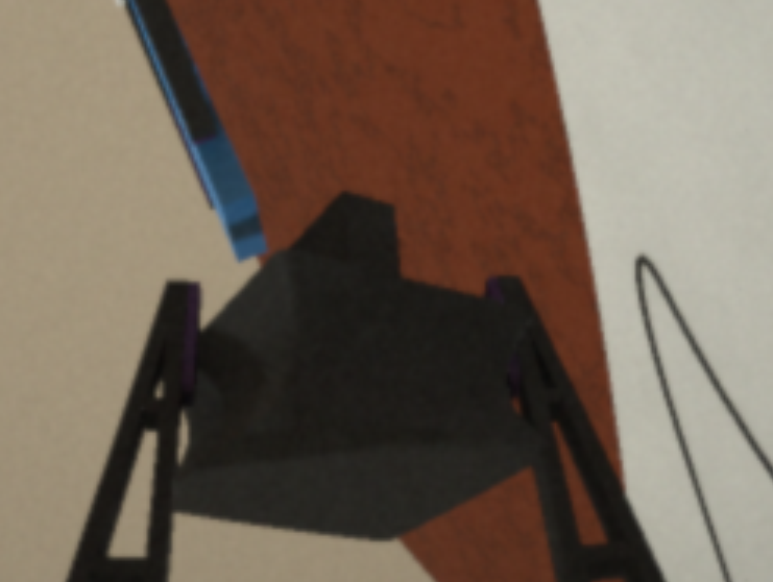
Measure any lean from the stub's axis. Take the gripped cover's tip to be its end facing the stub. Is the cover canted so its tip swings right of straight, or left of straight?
Right
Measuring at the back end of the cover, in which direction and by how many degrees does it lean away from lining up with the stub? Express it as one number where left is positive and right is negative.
+19°
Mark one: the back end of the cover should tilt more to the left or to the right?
right
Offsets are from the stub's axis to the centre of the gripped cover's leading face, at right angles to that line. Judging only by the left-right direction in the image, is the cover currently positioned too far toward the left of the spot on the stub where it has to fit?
No
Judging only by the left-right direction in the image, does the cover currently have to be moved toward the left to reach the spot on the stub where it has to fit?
Yes
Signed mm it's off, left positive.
-12.1 mm
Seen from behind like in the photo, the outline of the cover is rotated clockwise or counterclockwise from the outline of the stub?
clockwise
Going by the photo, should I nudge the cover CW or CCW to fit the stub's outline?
Nudge it 34° CCW.
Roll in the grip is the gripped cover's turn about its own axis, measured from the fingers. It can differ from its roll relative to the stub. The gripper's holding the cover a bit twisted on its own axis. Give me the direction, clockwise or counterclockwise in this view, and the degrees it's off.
Clockwise, 26°
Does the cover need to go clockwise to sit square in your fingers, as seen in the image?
No
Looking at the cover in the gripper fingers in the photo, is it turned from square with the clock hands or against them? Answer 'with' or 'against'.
with
